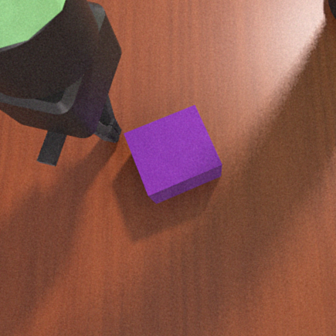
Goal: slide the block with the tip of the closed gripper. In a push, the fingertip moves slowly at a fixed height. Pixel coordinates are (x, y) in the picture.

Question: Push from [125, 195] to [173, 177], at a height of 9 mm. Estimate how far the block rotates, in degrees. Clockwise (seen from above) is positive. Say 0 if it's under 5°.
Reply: -19
